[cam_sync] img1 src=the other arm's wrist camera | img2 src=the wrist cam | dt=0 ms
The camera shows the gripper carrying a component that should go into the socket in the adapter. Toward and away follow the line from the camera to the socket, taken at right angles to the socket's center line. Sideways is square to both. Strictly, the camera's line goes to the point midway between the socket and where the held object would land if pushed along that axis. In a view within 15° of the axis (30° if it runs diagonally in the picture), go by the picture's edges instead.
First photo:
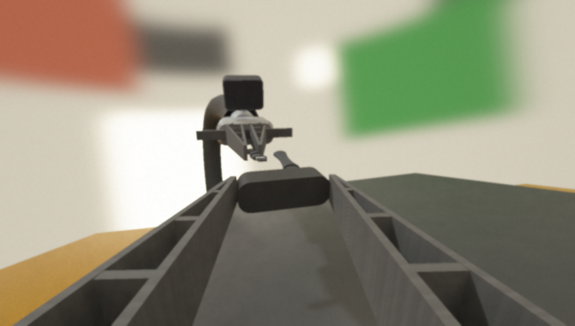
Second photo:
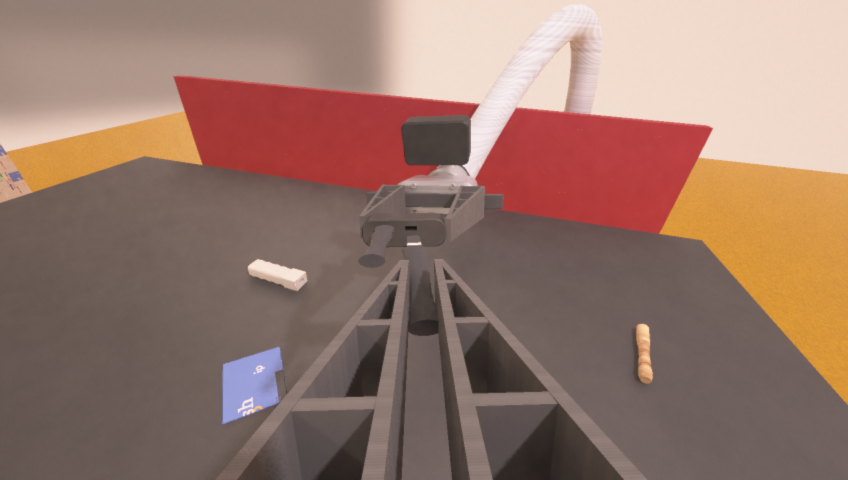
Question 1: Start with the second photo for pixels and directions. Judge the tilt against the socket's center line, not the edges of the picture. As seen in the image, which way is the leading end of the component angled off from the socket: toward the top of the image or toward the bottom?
top

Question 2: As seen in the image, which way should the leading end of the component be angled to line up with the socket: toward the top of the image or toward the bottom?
bottom

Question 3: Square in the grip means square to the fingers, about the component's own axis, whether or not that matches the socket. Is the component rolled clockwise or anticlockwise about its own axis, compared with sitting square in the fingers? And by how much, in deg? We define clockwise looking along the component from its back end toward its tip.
0°

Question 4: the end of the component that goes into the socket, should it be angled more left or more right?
right

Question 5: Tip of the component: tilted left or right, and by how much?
Left by 4°

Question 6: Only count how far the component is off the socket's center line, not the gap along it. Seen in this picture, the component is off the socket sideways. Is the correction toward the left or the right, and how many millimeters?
Toward the left, 2 mm

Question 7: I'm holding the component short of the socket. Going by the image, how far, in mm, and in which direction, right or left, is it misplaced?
2 mm, right

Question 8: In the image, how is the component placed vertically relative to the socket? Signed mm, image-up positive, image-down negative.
+3 mm

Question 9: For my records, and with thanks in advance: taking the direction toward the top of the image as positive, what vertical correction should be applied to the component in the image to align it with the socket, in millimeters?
-3 mm

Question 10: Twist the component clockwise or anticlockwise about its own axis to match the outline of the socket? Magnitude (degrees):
0°

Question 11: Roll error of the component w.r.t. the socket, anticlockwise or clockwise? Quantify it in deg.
0°

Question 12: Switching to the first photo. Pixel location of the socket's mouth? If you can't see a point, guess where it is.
(272, 178)

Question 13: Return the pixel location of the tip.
(263, 160)

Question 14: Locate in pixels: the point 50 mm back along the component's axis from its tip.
(252, 153)

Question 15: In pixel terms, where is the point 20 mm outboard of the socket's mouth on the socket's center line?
(267, 167)

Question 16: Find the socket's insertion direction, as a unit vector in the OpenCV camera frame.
[0.23, 0.27, -0.93]

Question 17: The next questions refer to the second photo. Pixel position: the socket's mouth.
(410, 228)

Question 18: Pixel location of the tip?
(413, 237)

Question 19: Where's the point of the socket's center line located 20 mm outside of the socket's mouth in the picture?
(410, 238)

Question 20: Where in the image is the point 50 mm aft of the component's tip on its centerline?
(421, 297)

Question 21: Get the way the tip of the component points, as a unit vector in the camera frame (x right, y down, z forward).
[-0.09, -0.40, 0.91]

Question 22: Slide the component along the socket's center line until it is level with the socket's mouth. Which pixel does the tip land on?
(413, 223)

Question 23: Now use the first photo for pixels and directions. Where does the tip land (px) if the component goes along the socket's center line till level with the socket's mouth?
(269, 173)

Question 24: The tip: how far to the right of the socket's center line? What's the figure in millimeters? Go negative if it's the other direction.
-1
